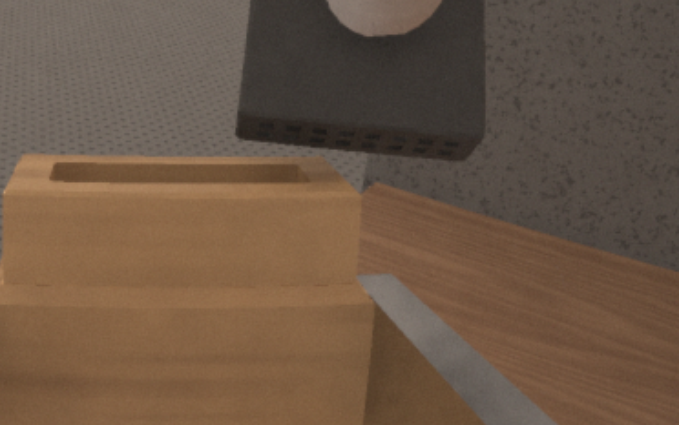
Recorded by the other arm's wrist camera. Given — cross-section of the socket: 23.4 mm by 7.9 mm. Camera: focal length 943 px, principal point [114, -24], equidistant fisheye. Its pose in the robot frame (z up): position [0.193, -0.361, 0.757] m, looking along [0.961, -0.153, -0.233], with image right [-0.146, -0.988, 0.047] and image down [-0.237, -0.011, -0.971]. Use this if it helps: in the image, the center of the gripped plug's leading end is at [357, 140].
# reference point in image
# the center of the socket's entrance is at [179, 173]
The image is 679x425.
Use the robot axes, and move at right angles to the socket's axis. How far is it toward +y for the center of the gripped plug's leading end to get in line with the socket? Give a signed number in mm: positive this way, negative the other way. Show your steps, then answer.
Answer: Move to the right ≈ -16.4 mm, along [-0.31, -0.95, 0.07]
Move further from the camera ≈ -2.5 mm, along [0.93, -0.32, -0.20]
y: -16.4 × -0.95 + -2.5 × -0.32 = 16.4 mm
Answer: 16.4
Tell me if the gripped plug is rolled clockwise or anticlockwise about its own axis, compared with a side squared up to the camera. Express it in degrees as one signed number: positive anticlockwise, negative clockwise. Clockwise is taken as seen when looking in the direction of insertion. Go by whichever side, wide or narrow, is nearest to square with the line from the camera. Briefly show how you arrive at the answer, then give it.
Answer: Across its leading end, its midline runs from [235, 127] to [476, 151]
Square to the camera, that would run from [236, 132] to [479, 146]
So it's rolled about 7° anticlockwise
Answer: 7
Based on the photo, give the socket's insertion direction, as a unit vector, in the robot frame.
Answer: [-0.21, 0.00, -0.98]
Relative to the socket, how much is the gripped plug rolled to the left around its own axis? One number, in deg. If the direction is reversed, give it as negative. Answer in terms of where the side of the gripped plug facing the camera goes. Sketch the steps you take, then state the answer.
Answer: Across its leading end, its midline runs from [235, 127] to [476, 151]
Matched to the socket, that would run from [237, 121] to [471, 155]
So it's rolled about 7° to the left
Answer: 7
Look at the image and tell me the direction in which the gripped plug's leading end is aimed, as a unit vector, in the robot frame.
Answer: [-0.63, 0.22, -0.75]
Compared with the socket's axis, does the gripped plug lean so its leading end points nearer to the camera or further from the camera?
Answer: nearer
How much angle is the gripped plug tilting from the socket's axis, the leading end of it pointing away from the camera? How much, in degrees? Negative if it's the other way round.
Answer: -30
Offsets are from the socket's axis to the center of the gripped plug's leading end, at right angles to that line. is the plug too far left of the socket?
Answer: no
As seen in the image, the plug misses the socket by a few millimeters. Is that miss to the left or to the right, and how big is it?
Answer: To the right, 16.4 mm
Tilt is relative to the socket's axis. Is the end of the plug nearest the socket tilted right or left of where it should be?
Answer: left
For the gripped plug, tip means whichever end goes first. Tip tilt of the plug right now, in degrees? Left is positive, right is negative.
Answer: +4°
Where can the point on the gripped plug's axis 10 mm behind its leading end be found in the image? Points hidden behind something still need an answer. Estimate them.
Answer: [363, 43]
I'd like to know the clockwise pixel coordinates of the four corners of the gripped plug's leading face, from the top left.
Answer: [237, 113], [486, 138], [466, 163], [234, 140]
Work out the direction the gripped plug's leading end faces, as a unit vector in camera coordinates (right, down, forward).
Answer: [-0.16, 0.87, -0.46]
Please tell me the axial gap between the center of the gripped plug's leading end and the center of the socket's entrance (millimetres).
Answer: 3.1
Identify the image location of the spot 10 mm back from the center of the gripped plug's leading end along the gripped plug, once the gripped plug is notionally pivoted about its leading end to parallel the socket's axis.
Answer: [362, 33]
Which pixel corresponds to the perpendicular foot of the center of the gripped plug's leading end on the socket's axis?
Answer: [180, 140]
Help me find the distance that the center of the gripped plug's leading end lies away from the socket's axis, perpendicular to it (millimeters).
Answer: 16.6
